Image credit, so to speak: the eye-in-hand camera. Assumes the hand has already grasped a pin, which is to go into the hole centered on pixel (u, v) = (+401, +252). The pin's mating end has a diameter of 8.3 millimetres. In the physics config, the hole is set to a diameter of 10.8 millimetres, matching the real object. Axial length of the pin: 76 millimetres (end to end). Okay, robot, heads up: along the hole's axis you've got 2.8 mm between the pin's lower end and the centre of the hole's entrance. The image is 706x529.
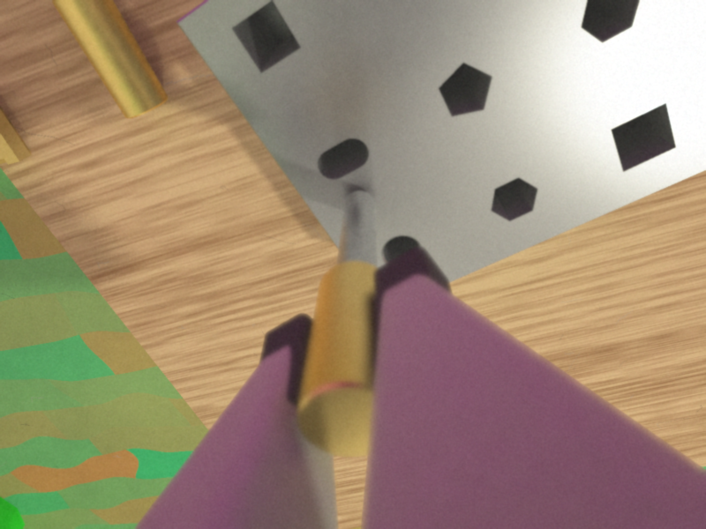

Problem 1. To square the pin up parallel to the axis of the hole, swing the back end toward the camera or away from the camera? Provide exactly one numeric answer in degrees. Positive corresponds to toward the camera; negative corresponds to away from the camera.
-6

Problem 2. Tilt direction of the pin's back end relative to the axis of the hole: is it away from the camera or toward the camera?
toward

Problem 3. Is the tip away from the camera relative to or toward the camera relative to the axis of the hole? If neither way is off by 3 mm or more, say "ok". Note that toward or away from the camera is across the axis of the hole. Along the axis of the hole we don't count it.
toward

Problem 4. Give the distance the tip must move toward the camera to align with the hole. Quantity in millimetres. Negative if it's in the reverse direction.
-18.0

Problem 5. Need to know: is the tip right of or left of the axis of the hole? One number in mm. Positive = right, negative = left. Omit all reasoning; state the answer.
-10.4

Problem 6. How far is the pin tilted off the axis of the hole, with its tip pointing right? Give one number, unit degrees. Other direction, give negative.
1

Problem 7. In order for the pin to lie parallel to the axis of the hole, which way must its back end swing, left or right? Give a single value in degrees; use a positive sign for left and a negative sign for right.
-1

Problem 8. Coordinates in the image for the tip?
(359, 205)

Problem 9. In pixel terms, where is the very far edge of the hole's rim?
(402, 268)

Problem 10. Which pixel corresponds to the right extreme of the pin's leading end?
(375, 204)

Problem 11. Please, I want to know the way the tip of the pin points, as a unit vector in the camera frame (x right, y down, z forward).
[0.03, -0.50, 0.87]

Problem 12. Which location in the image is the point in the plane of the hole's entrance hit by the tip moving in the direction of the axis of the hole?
(359, 200)
